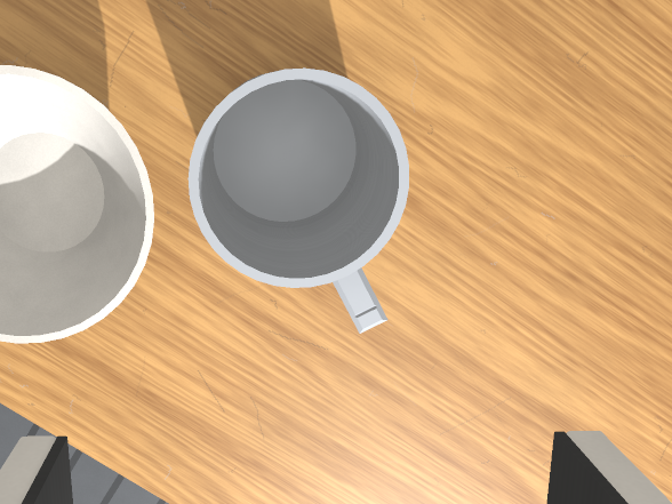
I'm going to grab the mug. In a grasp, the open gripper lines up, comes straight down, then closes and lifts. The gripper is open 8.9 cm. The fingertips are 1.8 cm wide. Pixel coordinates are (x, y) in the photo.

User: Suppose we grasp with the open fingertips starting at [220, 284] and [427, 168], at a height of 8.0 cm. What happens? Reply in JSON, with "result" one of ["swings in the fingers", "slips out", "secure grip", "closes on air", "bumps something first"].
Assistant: {"result": "secure grip"}
